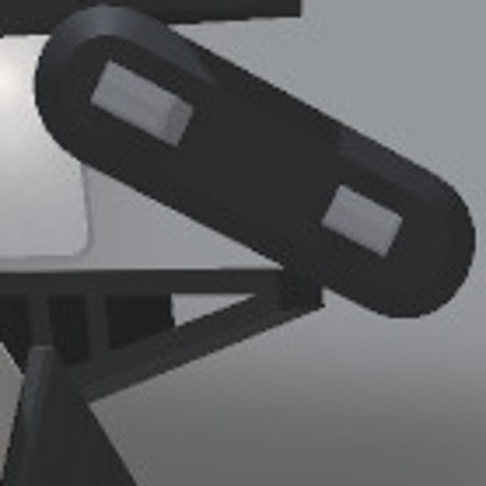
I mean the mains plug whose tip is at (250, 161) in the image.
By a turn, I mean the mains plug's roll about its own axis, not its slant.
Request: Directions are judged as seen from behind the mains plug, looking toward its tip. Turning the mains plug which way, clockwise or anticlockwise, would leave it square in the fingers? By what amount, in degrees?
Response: clockwise, 29.0 deg

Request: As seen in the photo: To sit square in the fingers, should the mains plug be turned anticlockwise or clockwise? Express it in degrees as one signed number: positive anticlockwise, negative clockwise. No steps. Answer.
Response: 29.0

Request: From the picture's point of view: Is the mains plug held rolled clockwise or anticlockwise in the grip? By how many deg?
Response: clockwise, 29.0 deg
